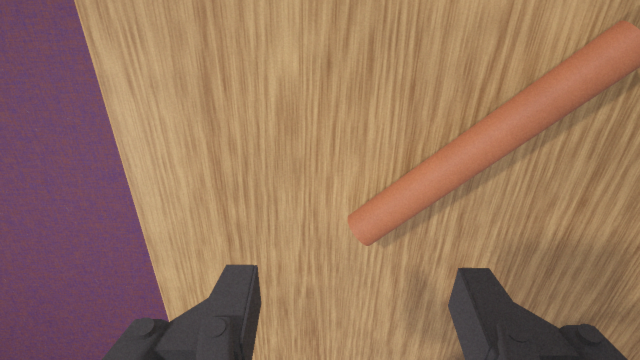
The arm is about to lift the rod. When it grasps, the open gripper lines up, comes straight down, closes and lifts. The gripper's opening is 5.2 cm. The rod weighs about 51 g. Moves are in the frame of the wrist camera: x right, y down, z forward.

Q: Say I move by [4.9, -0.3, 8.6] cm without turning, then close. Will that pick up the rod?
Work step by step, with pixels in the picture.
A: Open fingertips: [387, 231] and [494, 233]
Their height above the table: 4.2 cm
Way in: clear.
Between the pads: nothing. They close 2.1 cm short of it.
Answer: No

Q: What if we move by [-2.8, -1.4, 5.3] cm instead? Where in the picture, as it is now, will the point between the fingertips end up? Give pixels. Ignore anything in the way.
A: [275, 216]

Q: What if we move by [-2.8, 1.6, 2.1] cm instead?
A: [262, 318]

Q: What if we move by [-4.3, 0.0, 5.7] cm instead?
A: [239, 249]

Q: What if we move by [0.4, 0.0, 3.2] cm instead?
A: [358, 261]

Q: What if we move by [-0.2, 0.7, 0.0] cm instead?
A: [348, 310]
